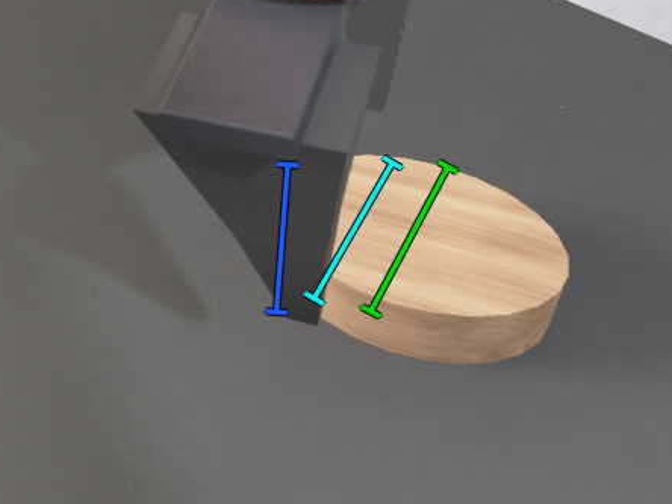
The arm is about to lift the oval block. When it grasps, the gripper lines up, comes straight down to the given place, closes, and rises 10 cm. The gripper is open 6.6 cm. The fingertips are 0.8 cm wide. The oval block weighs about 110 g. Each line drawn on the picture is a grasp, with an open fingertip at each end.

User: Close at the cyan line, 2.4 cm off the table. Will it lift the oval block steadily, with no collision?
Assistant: Yes
